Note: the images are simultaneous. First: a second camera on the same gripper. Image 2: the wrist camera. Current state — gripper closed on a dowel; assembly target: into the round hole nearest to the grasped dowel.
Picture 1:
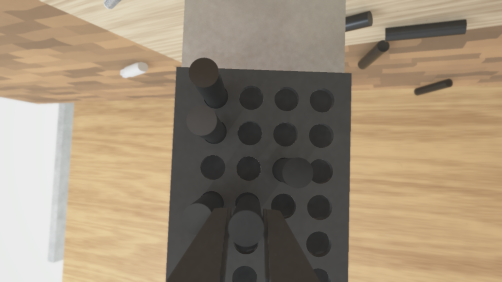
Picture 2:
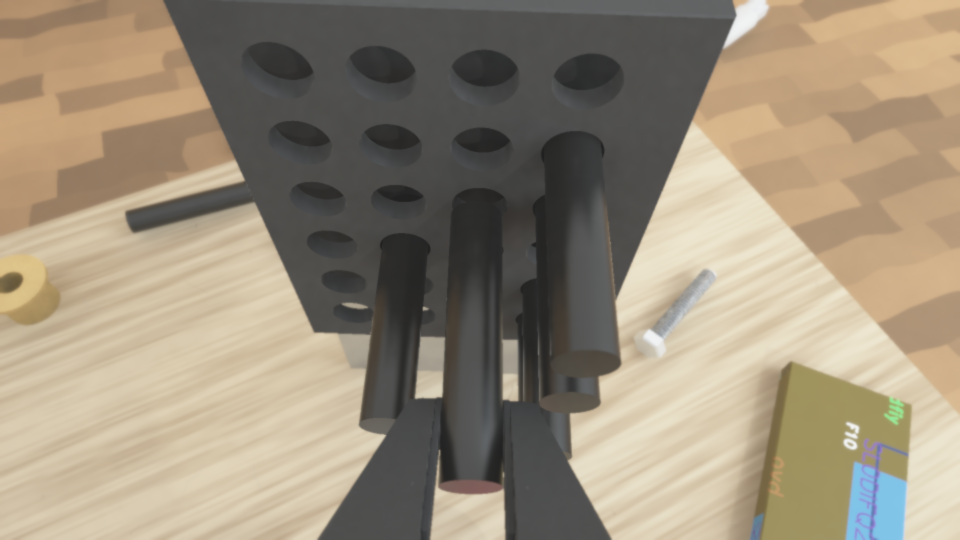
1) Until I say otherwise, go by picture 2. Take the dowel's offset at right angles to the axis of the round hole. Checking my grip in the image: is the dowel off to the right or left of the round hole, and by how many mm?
Left, 0.7 mm

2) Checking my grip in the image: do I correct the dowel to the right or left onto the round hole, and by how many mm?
Right, 0.7 mm

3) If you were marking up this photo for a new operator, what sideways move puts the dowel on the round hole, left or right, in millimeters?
Right, 0.7 mm
